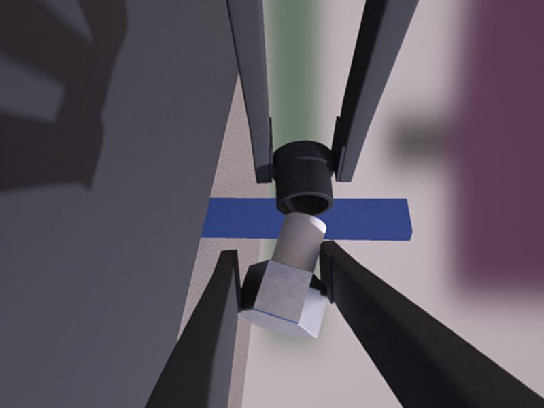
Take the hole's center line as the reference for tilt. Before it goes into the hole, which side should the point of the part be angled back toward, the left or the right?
It should be angled back toward the left.
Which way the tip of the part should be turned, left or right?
It should be turned to the left.
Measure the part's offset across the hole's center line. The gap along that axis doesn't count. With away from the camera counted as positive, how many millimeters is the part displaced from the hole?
3.4 mm
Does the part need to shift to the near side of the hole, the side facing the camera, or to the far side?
near
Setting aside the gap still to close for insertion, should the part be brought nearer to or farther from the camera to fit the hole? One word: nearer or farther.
nearer
